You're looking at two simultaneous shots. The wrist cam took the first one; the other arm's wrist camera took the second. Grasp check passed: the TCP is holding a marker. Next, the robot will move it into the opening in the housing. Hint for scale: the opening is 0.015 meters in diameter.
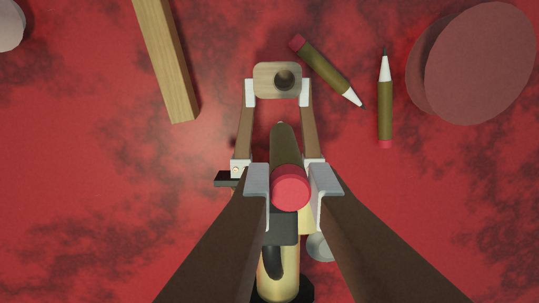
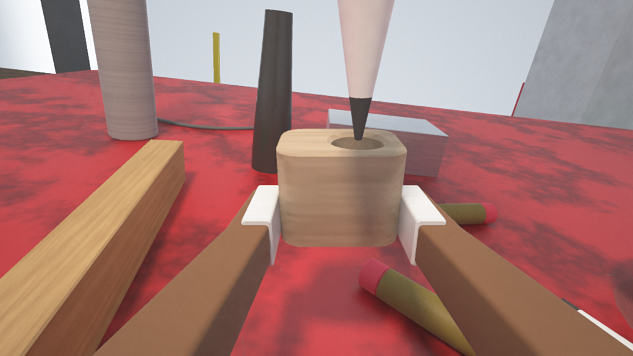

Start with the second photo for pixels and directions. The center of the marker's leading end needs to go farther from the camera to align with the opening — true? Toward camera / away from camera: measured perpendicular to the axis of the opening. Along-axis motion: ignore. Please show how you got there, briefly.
Leading end at [358, 139], opening at [357, 140]
Gap along the axis ≈ 8.4 mm
Pushed straight in, it lands at [356, 179]
Its miss has a component of 38.5 px closer to the camera
Scale that way ≈ 1.4 px/mm
Offset = 38.5 / 1.4 = 27.5 mm
=> Yes
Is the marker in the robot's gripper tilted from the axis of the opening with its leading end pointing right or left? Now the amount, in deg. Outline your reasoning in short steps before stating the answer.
Leading end at [358, 139]
20 mm back along its center line: [364, 22]
If it were straight, that would be at [364, 22]
The difference has a component of 0.1 px right
At about 6.12 px/mm, that's 0.1 / 6.12 = 0.0 mm
Its back end leans asin(0.0 / 20) = 0° that way
=> 0°
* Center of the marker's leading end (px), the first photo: [280, 121]
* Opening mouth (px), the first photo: [284, 80]
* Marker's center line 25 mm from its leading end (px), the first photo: [281, 130]
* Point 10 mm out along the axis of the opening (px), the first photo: [285, 81]
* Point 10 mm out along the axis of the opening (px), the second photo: [359, 104]
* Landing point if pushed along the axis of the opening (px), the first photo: [279, 118]
